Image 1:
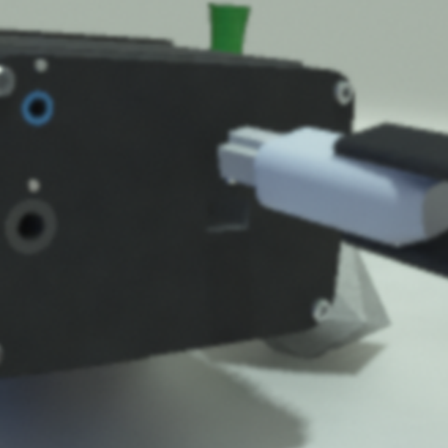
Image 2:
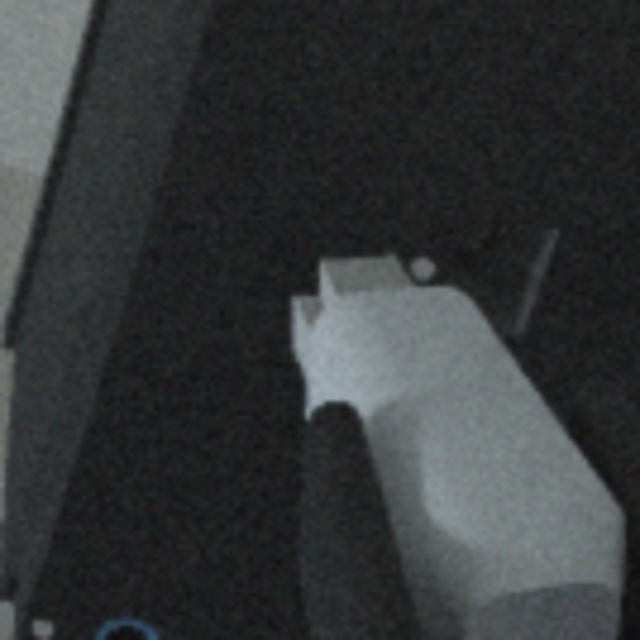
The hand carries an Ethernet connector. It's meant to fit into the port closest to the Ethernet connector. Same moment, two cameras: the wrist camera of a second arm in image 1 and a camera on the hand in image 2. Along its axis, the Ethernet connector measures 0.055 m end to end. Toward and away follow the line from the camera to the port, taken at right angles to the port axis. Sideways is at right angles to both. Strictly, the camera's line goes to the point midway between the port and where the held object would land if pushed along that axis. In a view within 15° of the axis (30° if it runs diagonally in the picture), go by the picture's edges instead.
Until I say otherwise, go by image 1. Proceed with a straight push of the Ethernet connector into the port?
Not yet. Swing the Ethernet connector's tail end 4° nearer to the camera, pivoting on its tip. Twist it 14° clockwise, as seen from its tail end. Shift the Ethernet connector 13.7 mm toward the bottom of the picture and 7.3 mm further from the camera. Then slide it straight in.
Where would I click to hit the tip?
[239, 154]
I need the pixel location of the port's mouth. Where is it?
[228, 215]
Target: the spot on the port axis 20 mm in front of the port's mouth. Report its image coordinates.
[284, 235]
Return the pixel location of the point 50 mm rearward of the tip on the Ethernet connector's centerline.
[420, 200]
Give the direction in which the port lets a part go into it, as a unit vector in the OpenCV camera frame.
[-0.55, -0.10, 0.83]
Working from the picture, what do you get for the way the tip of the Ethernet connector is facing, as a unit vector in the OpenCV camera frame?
[-0.61, -0.11, 0.79]
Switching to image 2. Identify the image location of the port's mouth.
[506, 280]
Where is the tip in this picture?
[355, 316]
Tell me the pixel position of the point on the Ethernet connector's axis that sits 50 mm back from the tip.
[512, 622]
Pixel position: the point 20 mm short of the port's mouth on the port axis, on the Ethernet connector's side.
[567, 380]
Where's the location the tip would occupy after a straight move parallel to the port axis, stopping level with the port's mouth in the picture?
[344, 286]
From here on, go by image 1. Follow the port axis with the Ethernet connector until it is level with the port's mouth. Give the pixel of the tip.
[222, 149]
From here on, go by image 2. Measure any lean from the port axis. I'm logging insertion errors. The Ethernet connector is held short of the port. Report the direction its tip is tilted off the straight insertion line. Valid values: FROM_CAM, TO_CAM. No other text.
FROM_CAM
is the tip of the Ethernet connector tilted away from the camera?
yes
